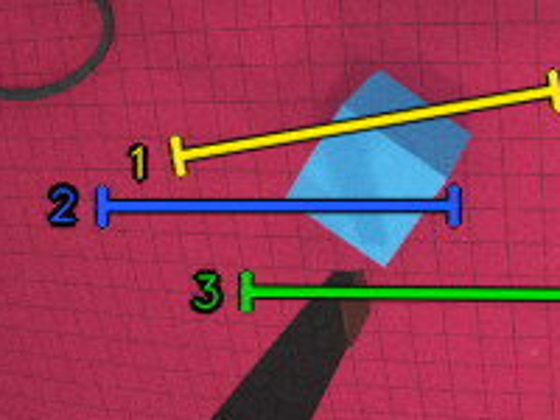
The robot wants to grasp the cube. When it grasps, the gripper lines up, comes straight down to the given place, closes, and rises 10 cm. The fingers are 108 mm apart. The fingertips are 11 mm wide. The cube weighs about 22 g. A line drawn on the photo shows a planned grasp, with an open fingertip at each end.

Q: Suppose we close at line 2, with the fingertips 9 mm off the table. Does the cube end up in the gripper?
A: No.
